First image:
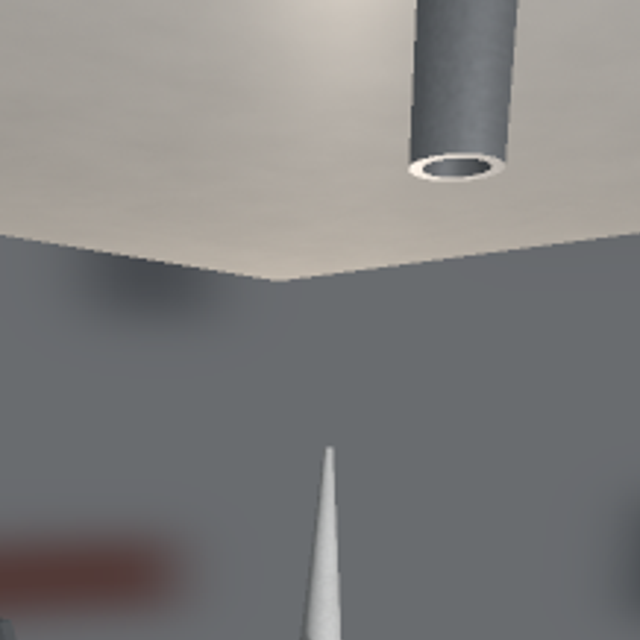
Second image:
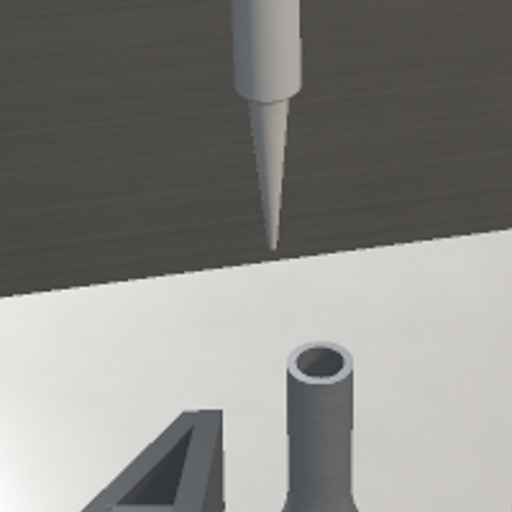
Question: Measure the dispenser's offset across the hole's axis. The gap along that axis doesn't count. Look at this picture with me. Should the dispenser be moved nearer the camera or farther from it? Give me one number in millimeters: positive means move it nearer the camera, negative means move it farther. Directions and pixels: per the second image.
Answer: -14.6 mm

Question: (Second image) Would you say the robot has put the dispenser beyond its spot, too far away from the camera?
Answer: No

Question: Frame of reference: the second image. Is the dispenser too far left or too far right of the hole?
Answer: left

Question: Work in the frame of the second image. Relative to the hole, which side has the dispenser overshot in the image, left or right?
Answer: Left
